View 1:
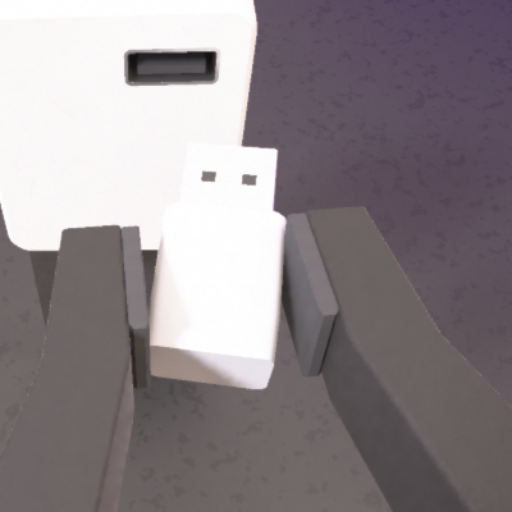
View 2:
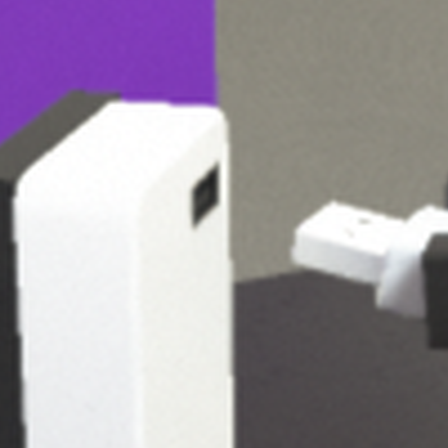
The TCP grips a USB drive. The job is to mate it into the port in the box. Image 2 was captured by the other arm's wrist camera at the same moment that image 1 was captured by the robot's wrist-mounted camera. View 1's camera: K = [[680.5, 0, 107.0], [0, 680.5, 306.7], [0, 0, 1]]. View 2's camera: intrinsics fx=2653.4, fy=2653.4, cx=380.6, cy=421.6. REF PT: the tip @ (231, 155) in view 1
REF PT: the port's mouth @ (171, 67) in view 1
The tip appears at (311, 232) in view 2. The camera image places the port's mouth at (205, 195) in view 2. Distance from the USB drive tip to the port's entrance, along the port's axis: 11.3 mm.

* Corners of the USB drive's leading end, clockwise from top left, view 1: (188, 141), (277, 148), (273, 169), (187, 162)
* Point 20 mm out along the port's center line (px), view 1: (175, 163)
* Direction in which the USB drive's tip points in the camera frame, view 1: [0.17, -0.88, 0.45]
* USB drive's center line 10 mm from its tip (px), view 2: (386, 252)
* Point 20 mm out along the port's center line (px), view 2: (366, 204)
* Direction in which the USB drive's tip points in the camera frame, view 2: [-0.93, -0.27, 0.26]
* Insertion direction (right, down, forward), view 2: [-0.98, -0.07, 0.19]
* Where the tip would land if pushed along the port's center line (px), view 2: (223, 227)
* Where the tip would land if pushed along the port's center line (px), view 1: (225, 104)

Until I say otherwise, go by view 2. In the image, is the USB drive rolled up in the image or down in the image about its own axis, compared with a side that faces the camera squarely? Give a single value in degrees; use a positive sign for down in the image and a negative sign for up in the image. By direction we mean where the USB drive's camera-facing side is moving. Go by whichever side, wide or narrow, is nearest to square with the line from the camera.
21

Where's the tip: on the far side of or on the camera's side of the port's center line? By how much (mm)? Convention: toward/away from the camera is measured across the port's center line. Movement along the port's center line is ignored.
9.7 mm to the far side

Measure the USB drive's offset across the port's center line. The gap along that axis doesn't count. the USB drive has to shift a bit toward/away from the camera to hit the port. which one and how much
toward, 9.7 mm

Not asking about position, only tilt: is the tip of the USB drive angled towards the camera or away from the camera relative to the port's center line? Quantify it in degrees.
5° away

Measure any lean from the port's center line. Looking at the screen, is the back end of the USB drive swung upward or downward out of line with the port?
downward

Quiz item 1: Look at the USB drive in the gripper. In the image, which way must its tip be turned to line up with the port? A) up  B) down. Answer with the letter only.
B

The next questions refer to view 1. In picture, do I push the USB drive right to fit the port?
No

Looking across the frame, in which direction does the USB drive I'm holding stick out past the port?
To the right.
